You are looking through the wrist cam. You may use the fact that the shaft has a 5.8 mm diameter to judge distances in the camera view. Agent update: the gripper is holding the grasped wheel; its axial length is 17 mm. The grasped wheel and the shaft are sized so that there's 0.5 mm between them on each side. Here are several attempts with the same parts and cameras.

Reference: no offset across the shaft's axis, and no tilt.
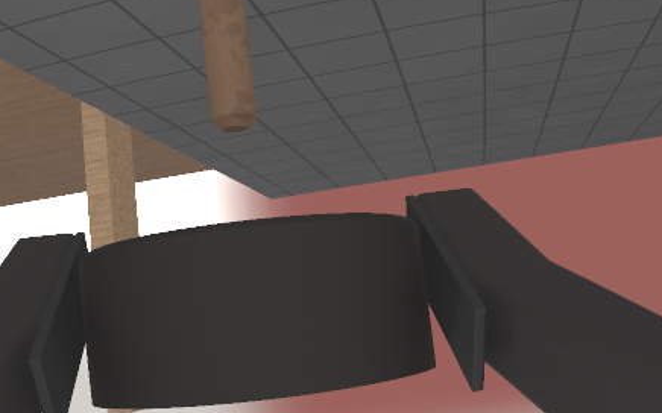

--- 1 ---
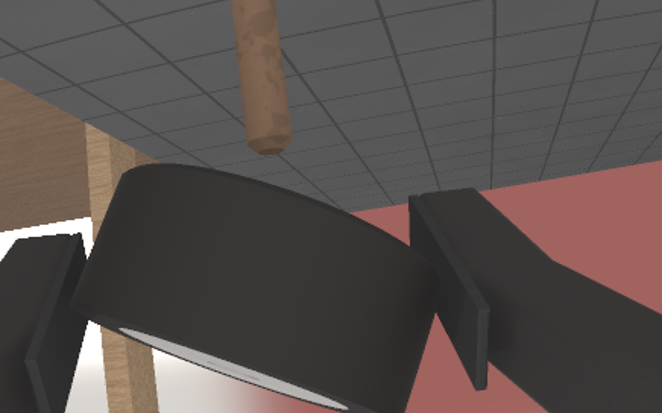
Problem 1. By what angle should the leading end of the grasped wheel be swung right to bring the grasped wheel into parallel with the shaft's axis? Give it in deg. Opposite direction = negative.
-25

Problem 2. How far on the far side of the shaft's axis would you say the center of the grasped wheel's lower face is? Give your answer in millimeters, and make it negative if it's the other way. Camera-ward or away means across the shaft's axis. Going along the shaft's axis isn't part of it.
-0.1

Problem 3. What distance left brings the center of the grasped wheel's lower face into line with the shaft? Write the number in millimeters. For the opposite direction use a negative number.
0.0

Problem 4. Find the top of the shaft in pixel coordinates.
(270,151)

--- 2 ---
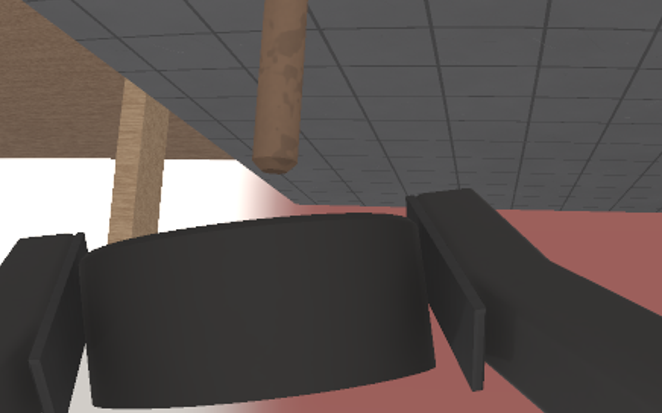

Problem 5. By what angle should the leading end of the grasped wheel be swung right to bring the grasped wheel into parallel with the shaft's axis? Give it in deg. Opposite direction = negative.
11

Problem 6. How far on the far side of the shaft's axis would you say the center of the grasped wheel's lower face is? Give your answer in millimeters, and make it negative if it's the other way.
-1.5

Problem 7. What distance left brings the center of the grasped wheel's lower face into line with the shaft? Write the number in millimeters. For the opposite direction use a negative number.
-2.6

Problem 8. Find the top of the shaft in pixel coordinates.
(274,171)

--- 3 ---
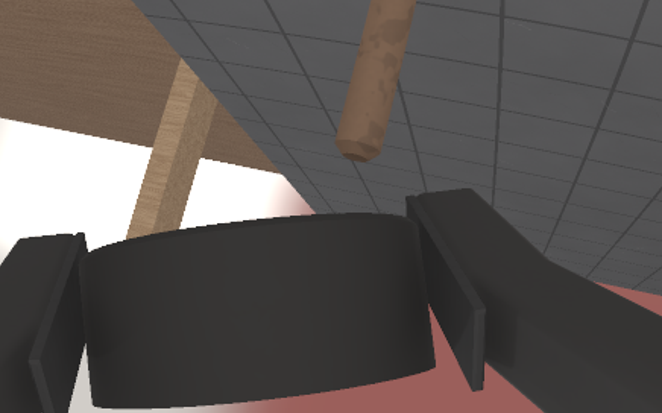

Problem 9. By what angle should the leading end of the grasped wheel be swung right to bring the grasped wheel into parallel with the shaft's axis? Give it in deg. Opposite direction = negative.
22

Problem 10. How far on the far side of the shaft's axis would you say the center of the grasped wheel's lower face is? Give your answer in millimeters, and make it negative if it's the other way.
2.9

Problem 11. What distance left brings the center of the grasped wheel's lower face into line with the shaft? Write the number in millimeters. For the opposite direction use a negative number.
-9.9

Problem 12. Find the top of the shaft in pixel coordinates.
(355,157)

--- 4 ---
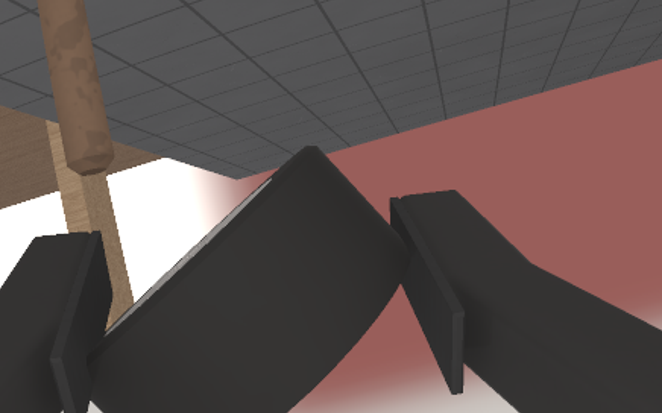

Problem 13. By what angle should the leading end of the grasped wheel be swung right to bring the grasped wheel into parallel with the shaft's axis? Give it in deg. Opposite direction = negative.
30

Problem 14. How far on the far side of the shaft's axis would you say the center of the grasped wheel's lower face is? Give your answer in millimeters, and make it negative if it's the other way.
5.6

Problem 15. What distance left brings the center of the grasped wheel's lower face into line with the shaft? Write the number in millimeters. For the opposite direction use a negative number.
8.8

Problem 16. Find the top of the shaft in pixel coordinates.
(93,171)

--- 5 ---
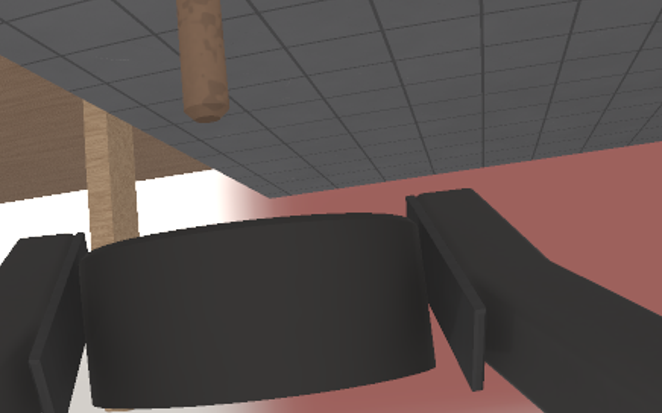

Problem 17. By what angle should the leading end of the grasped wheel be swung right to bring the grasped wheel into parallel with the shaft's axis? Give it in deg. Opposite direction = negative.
1

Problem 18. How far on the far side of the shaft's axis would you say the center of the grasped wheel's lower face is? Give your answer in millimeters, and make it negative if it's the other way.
0.6

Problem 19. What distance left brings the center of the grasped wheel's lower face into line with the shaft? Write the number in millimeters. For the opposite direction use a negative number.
3.6

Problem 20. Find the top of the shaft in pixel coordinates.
(207,119)

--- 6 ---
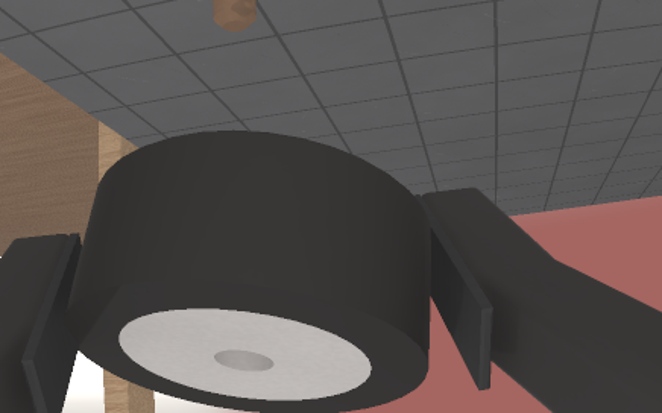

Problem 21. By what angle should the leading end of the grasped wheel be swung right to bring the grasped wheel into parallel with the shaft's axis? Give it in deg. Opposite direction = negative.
-10

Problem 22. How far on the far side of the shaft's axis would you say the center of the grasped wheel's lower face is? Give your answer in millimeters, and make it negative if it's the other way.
0.5

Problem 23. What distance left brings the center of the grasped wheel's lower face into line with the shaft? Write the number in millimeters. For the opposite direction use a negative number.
1.9

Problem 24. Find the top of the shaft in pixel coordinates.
(235,26)

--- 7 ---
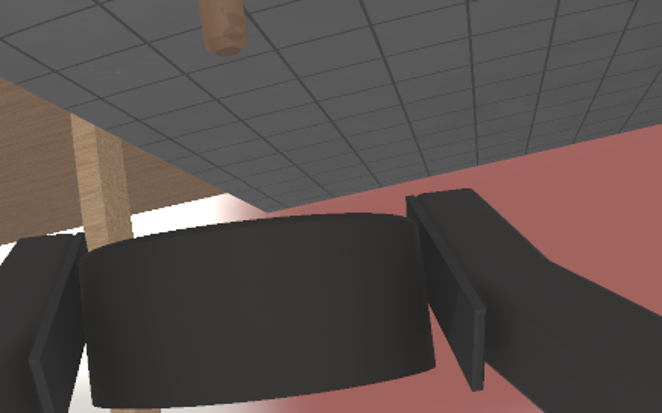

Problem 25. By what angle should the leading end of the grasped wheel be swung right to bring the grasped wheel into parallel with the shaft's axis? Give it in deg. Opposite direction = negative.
-3

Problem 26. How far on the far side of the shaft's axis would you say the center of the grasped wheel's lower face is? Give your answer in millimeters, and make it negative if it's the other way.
1.0

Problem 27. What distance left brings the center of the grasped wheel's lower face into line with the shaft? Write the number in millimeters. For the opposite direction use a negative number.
-1.6

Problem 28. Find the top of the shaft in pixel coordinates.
(228,51)
